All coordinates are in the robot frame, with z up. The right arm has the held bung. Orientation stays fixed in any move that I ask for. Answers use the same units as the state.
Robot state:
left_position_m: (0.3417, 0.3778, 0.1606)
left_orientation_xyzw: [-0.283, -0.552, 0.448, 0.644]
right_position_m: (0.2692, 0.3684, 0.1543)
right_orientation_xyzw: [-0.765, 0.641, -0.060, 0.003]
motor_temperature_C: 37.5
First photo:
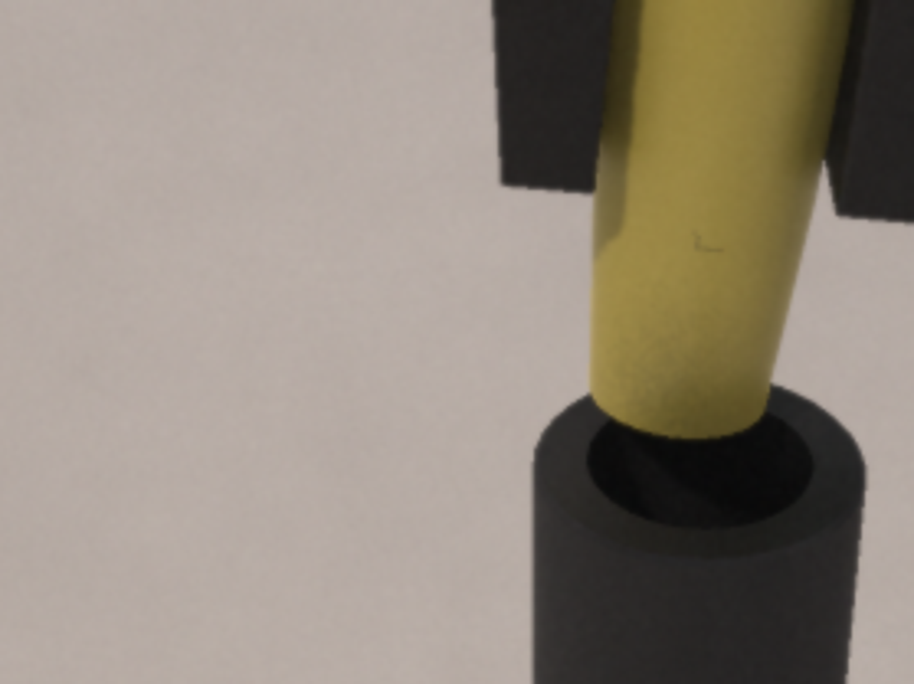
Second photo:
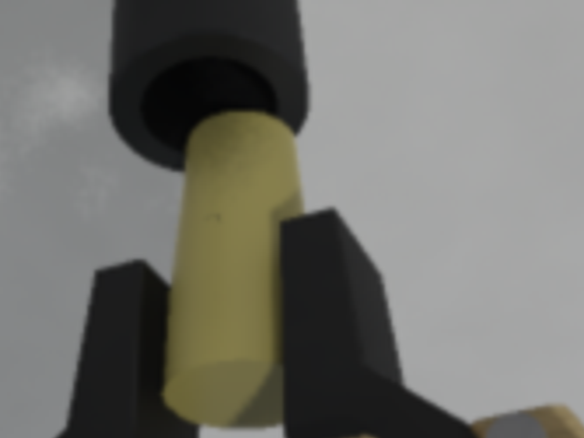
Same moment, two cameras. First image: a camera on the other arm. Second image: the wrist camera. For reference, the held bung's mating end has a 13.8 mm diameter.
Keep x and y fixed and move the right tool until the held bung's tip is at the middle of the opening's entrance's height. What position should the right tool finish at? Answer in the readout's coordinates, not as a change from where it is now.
(0.2692, 0.3684, 0.1526)
